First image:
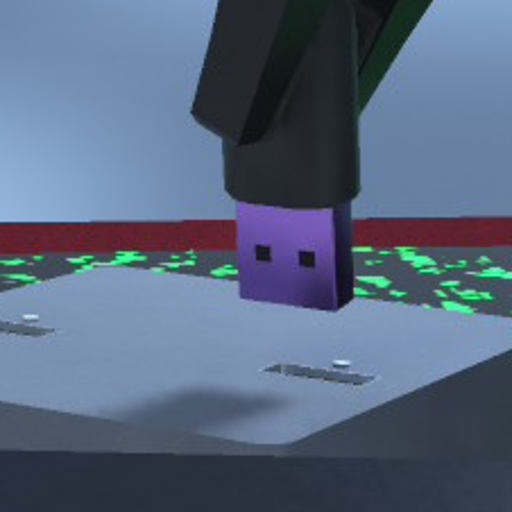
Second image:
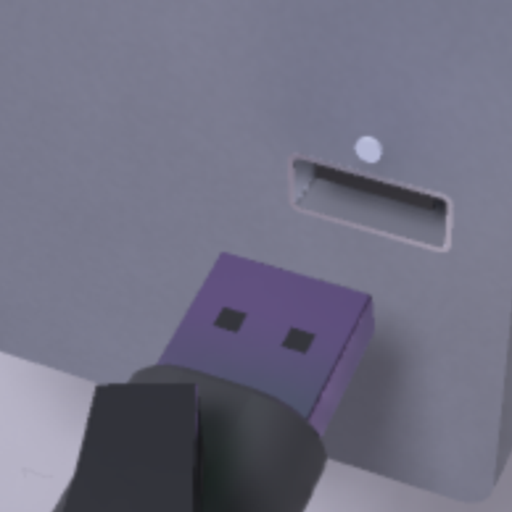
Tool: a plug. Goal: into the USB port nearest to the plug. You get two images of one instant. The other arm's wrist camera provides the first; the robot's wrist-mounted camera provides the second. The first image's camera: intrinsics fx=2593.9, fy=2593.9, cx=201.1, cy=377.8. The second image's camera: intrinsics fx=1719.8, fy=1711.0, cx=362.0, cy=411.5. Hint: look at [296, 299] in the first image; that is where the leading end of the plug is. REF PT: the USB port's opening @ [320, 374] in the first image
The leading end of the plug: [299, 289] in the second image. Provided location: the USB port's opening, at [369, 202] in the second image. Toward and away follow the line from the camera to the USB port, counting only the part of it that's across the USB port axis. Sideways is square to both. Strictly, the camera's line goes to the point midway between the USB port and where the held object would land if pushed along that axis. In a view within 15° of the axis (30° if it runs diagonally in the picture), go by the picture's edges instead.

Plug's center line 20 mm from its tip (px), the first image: [289, 121]
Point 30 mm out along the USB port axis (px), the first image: [330, 101]
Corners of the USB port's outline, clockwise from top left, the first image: [260, 370], [281, 363], [380, 377], [360, 386]
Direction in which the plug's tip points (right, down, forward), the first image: [0.05, 0.93, 0.36]
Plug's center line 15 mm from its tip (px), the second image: [212, 451]
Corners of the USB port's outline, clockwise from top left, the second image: [293, 156], [447, 199], [444, 248], [294, 205]
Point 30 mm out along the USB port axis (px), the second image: [187, 483]
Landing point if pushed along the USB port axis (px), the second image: [345, 219]
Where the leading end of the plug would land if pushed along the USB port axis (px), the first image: [294, 375]
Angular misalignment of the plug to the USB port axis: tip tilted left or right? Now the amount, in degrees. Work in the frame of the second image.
Left, 4°
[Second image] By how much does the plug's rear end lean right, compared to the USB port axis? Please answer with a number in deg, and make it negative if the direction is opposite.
4
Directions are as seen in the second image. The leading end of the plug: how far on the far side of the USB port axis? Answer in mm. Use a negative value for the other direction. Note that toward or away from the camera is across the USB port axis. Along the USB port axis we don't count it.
3.0
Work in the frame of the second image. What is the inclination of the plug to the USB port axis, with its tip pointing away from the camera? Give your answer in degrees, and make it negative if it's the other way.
-8
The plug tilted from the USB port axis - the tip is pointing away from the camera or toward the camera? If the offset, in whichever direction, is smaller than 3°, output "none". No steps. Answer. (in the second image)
Toward
